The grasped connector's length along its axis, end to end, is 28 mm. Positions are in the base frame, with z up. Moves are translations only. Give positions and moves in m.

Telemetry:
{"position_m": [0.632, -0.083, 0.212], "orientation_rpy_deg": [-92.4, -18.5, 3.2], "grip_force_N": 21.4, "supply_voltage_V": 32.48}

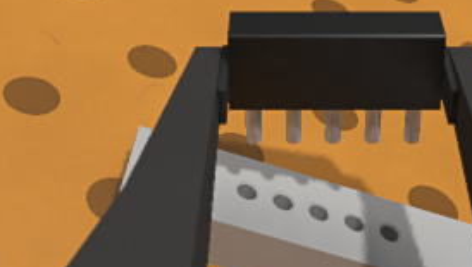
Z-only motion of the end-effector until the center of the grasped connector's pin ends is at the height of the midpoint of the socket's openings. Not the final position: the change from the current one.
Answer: [0.000, 0.000, -0.019]
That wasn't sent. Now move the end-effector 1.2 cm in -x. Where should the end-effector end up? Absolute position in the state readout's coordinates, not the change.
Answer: [0.620, -0.083, 0.212]
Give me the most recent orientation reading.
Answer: [-92.4, -18.5, 3.2]
